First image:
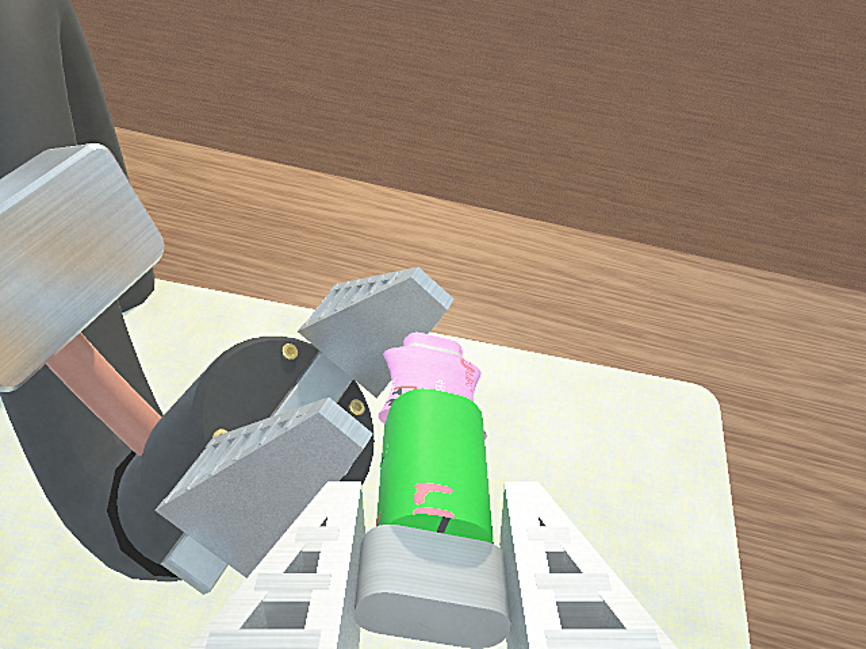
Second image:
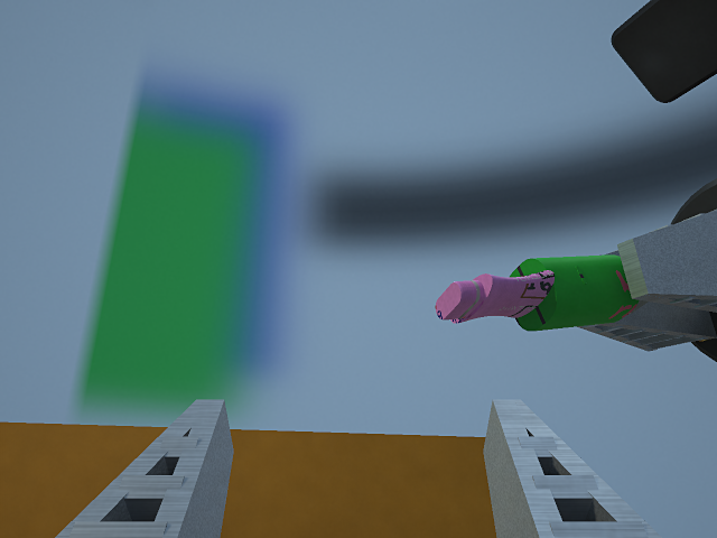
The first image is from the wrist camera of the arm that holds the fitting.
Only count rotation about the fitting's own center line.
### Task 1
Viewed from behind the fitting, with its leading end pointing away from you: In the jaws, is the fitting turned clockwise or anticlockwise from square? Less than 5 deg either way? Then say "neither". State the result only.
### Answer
Clockwise
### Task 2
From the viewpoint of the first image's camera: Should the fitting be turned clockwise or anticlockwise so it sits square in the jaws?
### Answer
Anticlockwise
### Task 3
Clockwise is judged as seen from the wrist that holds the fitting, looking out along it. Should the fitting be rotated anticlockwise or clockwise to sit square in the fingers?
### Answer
Anticlockwise
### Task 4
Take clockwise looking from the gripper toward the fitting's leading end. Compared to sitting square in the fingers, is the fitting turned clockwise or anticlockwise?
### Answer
Clockwise
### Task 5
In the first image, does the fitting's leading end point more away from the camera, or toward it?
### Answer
Away
